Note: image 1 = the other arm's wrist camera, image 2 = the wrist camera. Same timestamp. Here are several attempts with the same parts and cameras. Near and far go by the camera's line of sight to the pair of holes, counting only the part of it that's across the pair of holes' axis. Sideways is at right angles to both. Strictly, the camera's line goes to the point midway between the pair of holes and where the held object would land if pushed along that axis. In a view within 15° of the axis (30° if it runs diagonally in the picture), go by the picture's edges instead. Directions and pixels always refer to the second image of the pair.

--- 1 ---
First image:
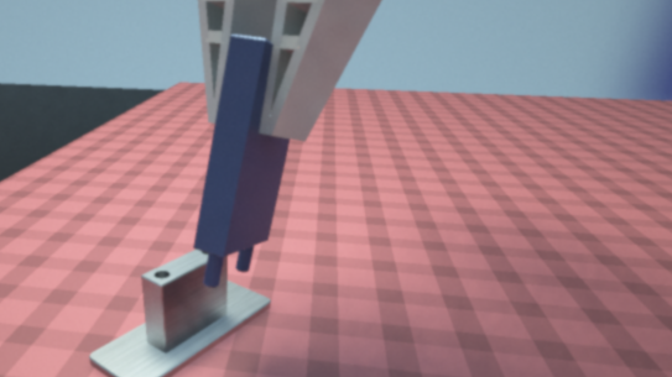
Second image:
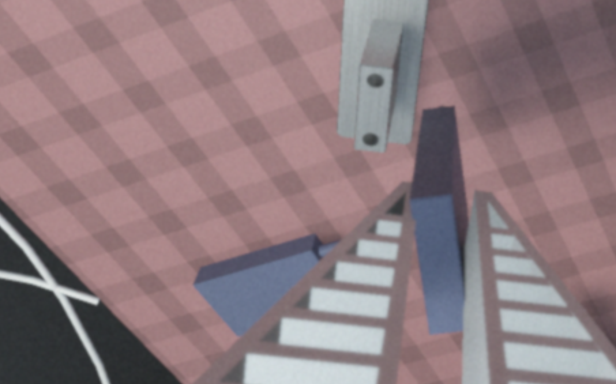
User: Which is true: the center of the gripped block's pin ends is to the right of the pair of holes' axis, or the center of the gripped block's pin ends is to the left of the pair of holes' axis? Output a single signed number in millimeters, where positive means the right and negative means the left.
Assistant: 24.0

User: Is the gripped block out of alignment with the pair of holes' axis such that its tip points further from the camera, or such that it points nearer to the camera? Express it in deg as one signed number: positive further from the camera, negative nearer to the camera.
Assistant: 16

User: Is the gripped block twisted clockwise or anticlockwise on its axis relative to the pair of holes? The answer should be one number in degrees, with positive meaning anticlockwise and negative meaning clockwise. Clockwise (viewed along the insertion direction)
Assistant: 14

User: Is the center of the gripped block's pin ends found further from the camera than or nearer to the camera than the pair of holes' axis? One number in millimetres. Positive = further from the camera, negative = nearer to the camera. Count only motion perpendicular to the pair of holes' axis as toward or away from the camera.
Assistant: 5.2

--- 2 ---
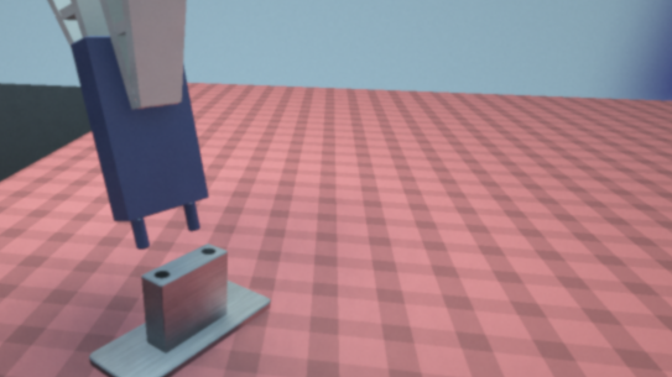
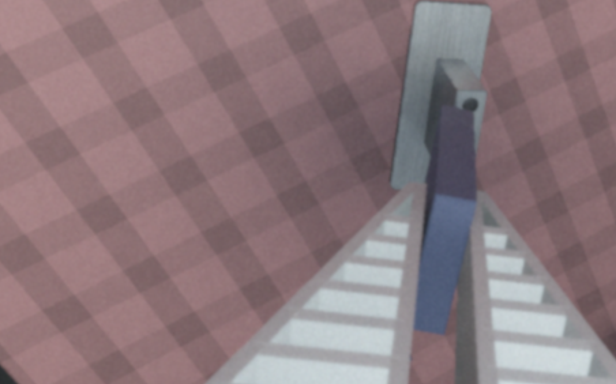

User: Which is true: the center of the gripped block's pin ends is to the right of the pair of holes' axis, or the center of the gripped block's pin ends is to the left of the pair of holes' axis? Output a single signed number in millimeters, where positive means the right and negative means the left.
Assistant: -6.4

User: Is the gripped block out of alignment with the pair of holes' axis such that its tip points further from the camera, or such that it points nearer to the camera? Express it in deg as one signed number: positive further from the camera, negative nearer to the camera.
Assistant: 11

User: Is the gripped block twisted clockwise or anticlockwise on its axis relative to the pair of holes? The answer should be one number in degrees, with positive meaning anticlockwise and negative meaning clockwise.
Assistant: -4

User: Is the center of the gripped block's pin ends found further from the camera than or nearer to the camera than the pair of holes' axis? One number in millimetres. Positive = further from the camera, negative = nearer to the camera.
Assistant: -4.7

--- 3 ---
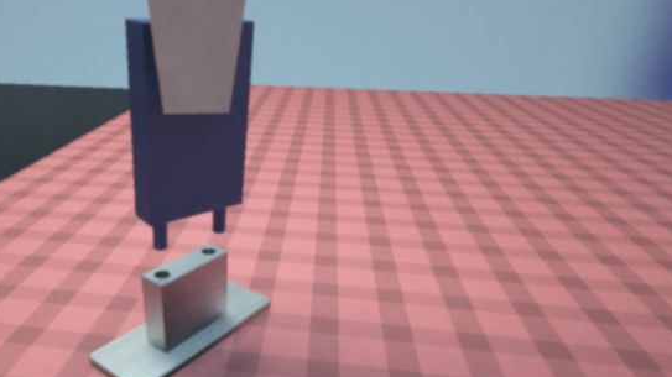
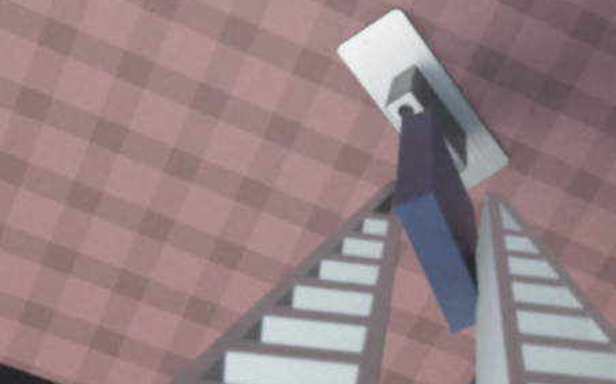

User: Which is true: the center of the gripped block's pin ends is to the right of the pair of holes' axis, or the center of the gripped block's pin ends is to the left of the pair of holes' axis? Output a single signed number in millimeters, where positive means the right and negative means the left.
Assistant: 3.7

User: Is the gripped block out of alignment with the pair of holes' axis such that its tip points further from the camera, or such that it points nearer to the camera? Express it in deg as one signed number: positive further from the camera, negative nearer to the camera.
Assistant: 2

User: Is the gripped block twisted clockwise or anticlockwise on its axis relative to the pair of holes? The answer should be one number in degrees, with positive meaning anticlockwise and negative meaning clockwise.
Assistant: -13

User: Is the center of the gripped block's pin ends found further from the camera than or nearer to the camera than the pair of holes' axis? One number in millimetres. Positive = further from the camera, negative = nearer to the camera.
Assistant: -1.3

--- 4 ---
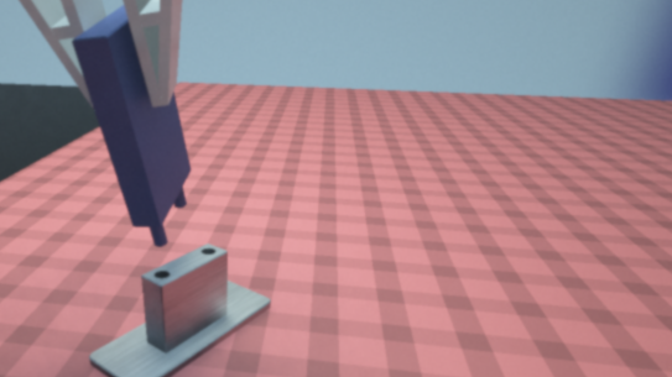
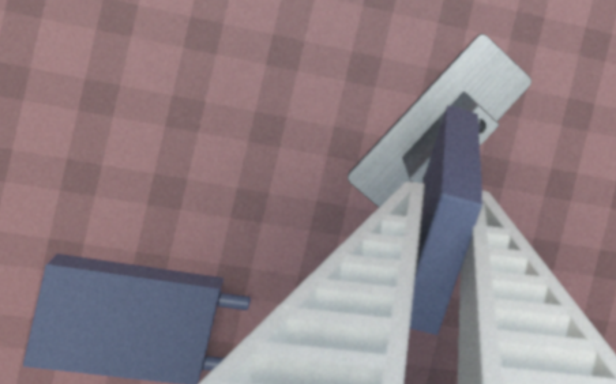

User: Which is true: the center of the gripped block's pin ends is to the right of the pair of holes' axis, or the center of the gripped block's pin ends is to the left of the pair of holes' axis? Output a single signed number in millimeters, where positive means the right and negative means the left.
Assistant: -1.4

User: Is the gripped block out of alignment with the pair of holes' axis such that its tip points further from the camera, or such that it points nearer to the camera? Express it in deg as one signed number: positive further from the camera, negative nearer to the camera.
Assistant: -4

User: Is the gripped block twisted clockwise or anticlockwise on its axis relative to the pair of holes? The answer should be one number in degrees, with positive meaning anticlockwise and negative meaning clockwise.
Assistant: 28

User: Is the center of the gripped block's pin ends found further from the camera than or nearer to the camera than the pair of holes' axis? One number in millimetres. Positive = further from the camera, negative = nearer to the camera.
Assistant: -6.8
